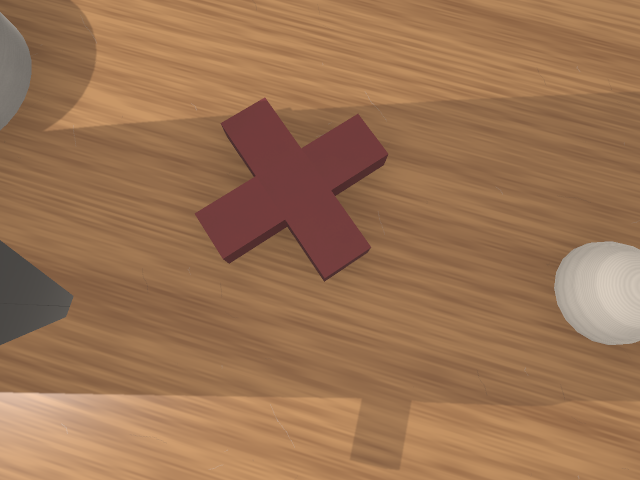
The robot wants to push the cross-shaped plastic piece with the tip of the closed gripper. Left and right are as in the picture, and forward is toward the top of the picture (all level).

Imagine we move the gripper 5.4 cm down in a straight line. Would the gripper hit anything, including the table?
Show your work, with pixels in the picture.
Path of the gripper's tip: (62, 304) to (124, 310)
Height above the table: 2.8 cm to -2.6 cm
After 2.8 cm, a finger hits the table at (92, 306).
Answer: Yes.
